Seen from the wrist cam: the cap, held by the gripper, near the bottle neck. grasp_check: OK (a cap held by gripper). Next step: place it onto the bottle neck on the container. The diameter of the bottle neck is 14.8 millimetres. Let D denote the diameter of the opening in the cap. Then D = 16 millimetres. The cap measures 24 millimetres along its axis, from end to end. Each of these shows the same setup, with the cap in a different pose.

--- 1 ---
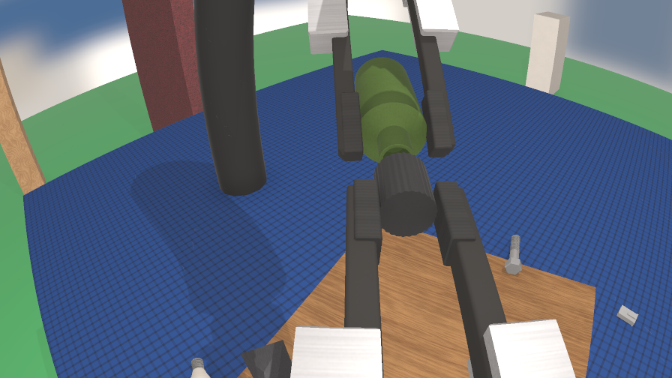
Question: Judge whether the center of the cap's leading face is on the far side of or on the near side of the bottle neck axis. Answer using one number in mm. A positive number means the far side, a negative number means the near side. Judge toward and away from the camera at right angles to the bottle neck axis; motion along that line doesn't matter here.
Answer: -1

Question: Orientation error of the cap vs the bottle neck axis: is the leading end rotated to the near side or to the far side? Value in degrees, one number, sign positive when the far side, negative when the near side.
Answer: 0
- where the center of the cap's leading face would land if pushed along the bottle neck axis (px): [397, 158]

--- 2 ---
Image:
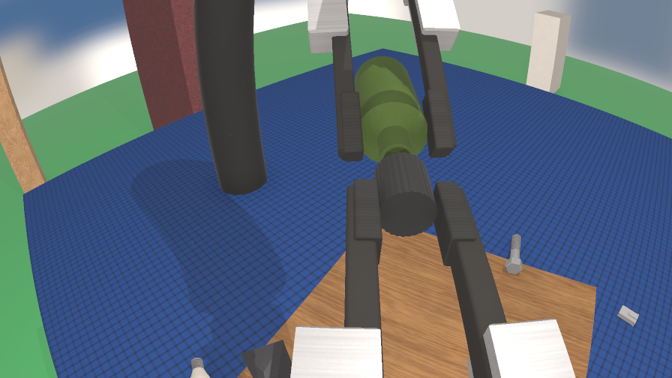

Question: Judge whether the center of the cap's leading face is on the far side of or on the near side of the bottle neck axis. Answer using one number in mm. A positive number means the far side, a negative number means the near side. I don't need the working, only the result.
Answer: 0

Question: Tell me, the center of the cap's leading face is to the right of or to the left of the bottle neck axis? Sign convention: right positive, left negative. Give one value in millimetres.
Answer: 0

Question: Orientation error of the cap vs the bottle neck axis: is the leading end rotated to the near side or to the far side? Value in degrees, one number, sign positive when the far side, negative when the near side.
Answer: 0
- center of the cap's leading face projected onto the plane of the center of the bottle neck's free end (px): [397, 160]

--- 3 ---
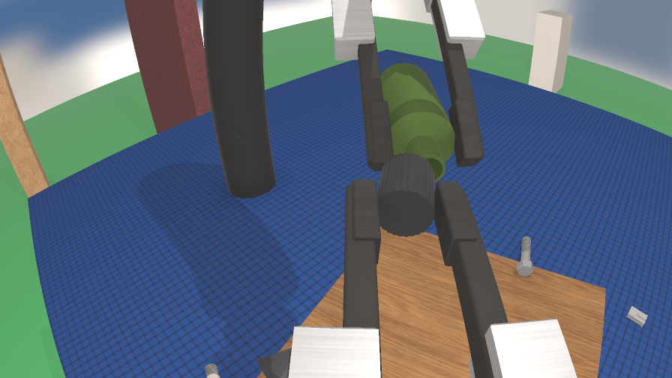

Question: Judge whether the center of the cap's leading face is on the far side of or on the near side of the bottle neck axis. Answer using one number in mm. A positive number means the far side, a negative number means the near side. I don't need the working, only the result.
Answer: -5

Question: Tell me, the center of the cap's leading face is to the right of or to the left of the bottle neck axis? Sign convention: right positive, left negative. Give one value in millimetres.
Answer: -9

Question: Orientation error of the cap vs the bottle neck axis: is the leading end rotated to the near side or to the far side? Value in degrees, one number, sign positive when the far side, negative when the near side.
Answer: 4
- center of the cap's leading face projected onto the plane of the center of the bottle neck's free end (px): [405, 165]

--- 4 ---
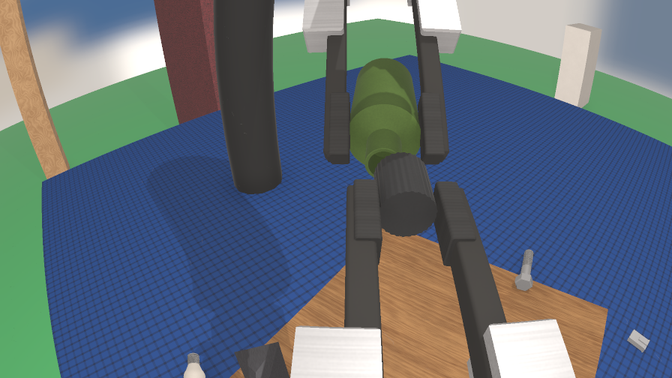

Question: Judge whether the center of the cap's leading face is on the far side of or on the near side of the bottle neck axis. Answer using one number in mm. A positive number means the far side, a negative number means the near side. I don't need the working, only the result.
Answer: 3

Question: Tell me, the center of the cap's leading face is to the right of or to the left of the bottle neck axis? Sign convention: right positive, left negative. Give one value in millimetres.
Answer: 7

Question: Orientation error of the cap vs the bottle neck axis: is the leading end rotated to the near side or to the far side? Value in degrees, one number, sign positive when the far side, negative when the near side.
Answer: -1
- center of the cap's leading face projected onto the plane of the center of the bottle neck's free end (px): [400, 170]

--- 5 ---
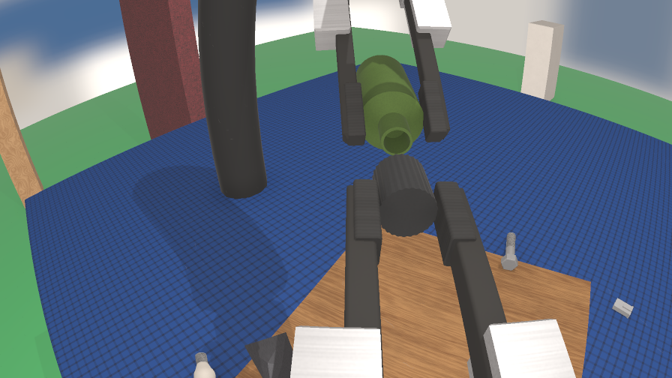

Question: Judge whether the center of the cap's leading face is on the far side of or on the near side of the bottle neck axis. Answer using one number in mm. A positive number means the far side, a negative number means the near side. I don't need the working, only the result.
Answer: -1

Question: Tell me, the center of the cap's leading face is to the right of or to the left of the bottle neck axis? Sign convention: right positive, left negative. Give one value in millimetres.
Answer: -3

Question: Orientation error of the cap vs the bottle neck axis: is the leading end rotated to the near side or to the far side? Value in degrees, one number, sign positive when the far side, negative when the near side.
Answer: 3
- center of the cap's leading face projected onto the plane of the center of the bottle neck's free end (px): [391, 141]

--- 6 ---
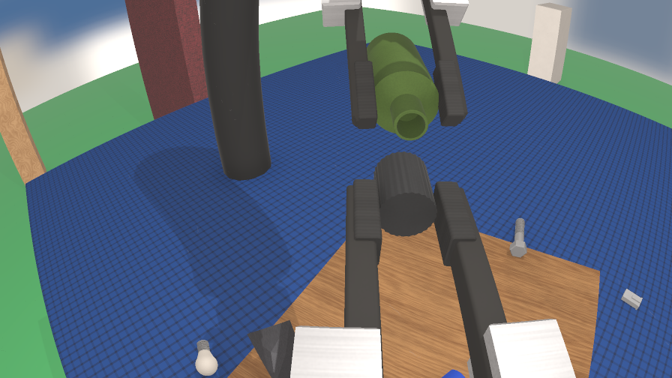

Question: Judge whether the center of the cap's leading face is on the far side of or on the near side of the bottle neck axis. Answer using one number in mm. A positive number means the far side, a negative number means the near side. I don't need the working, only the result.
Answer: 8

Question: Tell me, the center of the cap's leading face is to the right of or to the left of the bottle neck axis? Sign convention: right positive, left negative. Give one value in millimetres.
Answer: -8

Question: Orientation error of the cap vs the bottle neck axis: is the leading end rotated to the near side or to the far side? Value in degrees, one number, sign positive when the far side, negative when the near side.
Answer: 0
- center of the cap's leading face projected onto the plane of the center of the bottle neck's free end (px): [395, 145]
